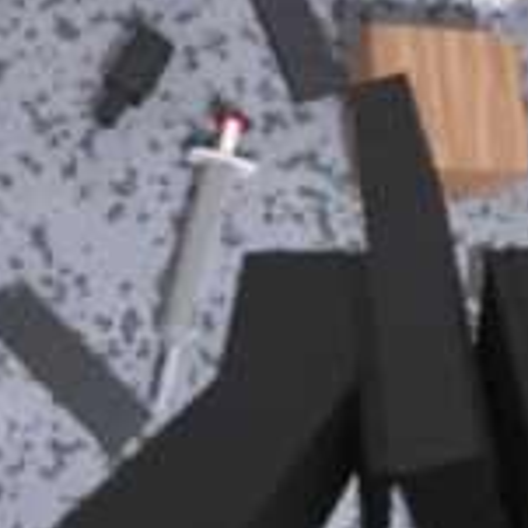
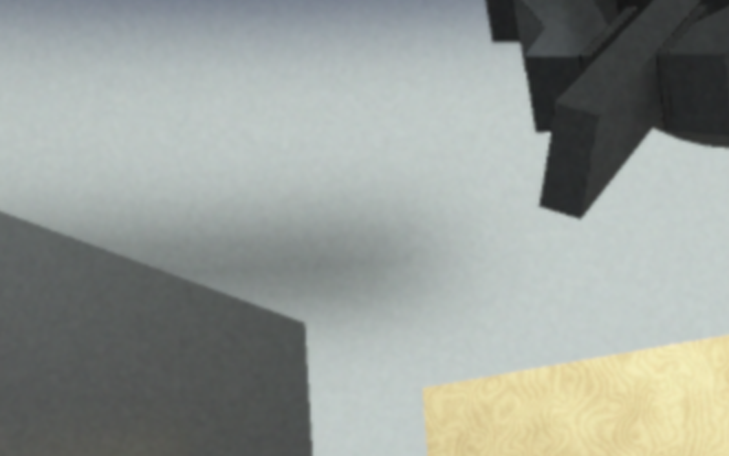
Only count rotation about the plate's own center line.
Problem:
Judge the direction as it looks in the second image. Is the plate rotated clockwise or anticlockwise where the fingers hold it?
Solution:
clockwise
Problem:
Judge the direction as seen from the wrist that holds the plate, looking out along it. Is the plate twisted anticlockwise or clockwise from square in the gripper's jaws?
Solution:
anticlockwise
